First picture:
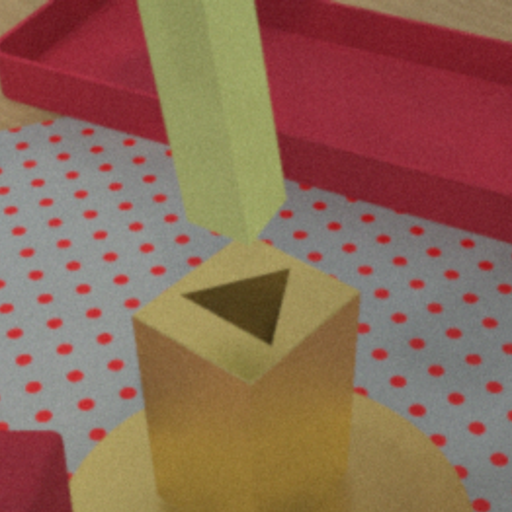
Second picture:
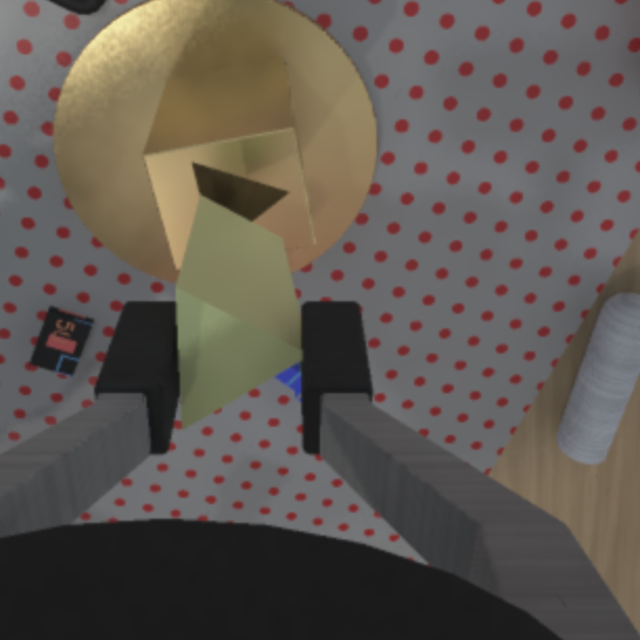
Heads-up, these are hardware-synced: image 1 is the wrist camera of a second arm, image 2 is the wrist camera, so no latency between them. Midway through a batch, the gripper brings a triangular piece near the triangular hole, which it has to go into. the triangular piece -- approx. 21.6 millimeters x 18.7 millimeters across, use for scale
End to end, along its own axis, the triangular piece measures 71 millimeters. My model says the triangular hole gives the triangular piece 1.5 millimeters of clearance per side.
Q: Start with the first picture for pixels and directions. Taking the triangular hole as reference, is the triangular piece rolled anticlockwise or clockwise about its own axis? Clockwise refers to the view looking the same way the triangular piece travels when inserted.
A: clockwise
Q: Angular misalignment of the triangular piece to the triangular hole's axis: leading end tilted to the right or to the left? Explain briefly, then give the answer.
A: Leading end at (241, 221)
30 mm back along its center line: (212, 76)
If it were straight, that would be at (236, 89)
The difference has a component of 23.6 px to the left
At about 5.3 px/mm, that's 23.6 / 5.3 = 4.5 mm
Its rear end leans asin(4.5 / 30) = 9° that way, so its leading end points to the right
Answer: right
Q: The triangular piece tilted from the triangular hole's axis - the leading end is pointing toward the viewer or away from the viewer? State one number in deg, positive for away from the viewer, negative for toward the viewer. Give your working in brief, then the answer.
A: If it were straight, the triangular piece would be seen about 53° from end-on
It's seen about 67° from end-on
Its rear end leans 67 - 53 = 14° away from the viewer, so its leading end points toward the viewer
Answer: -14
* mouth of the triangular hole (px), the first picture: (247, 302)
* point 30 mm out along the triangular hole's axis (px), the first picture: (243, 188)
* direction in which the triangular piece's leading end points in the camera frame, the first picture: [0.16, 0.79, 0.59]
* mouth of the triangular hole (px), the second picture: (232, 202)
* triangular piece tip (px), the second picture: (228, 239)
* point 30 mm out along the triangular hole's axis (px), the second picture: (229, 262)
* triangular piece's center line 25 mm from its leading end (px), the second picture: (227, 269)
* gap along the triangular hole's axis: 21.4 mm
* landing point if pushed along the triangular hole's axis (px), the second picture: (231, 199)
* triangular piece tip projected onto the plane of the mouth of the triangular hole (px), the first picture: (243, 300)
